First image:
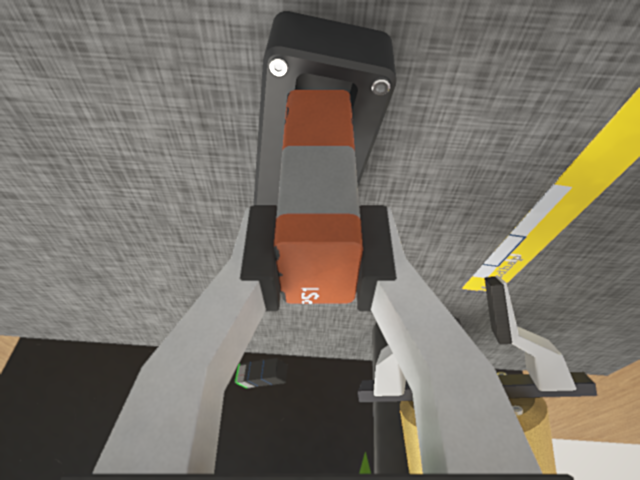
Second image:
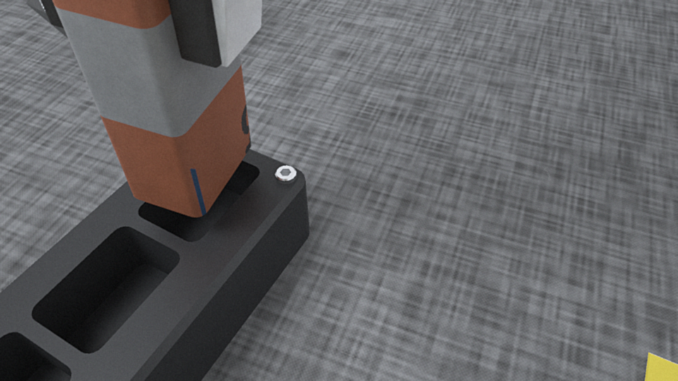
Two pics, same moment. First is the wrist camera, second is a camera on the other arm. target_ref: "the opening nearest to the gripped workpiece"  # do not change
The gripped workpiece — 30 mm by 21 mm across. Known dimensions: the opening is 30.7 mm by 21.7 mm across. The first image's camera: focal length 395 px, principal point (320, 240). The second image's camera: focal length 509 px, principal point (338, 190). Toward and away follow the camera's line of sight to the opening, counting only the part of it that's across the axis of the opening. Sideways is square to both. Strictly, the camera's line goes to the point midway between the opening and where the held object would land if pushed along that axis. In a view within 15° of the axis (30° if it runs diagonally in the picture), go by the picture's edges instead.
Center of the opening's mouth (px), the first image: (320, 115)
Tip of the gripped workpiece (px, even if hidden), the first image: (318, 127)
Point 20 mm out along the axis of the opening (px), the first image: (317, 151)
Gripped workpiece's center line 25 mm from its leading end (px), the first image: (318, 177)
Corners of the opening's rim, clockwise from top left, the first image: (297, 71), (360, 83), (340, 151), (286, 142)
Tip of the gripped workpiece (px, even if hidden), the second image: (195, 168)
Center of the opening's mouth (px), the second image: (200, 190)
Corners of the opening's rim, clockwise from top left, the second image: (132, 213), (205, 144), (264, 169), (195, 245)
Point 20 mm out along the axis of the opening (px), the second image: (184, 138)
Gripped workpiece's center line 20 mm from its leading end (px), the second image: (180, 111)
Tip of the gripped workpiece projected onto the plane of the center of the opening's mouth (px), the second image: (201, 188)
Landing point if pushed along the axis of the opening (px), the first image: (320, 113)
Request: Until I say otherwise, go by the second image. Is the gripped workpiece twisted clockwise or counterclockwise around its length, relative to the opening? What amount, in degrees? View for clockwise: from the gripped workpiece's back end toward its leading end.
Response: 10° counterclockwise
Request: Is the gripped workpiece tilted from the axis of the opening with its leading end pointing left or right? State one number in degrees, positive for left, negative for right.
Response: 2
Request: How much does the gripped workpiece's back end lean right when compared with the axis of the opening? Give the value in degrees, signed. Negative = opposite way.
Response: 2
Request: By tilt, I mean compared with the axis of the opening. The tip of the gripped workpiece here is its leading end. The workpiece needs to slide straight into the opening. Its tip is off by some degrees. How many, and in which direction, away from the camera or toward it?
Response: 2 degrees, away from the camera.
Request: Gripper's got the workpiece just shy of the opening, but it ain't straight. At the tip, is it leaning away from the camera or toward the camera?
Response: Away
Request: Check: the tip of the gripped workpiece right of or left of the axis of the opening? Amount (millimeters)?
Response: 0 mm
